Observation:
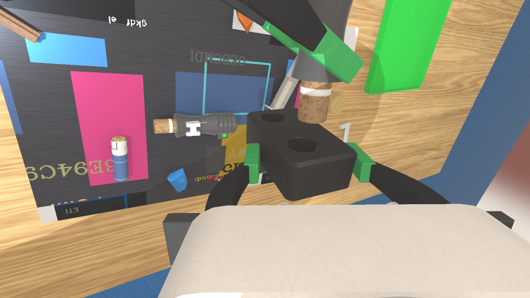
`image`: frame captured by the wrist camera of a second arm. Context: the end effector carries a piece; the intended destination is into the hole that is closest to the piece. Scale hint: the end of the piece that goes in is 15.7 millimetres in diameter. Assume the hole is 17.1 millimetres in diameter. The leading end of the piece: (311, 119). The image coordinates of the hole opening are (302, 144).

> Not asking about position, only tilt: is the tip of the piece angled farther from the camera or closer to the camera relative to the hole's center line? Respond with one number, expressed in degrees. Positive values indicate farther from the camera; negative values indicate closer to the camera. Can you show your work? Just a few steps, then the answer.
If it were straight, the piece would be seen about 68° from end-on
It's seen about 73° from end-on
Its tail end leans 73 - 68 = 5° farther from the camera, so its tip points closer to the camera
Final answer: -5
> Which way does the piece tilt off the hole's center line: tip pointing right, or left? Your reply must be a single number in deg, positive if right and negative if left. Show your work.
Tip at (311, 119)
50 mm back along its center line: (325, 15)
If it were straight, that would be at (327, 15)
The difference has a component of 2.3 px left
At about 2.23 px/mm, that's 2.3 / 2.23 = 1.0 mm
Its tail end leans asin(1.0 / 50) = 1° that way, so its tip points right
Final answer: +1
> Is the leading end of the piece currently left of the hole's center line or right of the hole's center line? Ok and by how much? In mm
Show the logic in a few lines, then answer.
Tip at (311, 119), hole at (302, 144)
Gap along the axis ≈ 14.4 mm
Pushed straight in, it lands at (307, 142)
Its miss has a component of 5.5 px right
Scale that way ≈ 1.77 px/mm
Offset = 5.5 / 1.77 = 3.1 mm
Final answer: Right, 3.1 mm
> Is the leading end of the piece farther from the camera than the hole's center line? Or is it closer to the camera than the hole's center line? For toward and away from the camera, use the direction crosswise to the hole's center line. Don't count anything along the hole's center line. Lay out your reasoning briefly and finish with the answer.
Tip at (311, 119), hole at (302, 144)
Gap along the axis ≈ 14.4 mm
Pushed straight in, it lands at (307, 142)
Its miss has a component of 2.6 px farther from the camera
Scale that way ≈ 0.8 px/mm
Offset = 2.6 / 0.8 = 3.2 mm
Final answer: Farther
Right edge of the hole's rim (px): (317, 146)
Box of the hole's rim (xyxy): [287, 137, 317, 151]
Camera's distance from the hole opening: 14.3 cm
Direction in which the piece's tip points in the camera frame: [-0.05, 0.91, 0.42]
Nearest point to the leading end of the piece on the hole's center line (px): (305, 120)
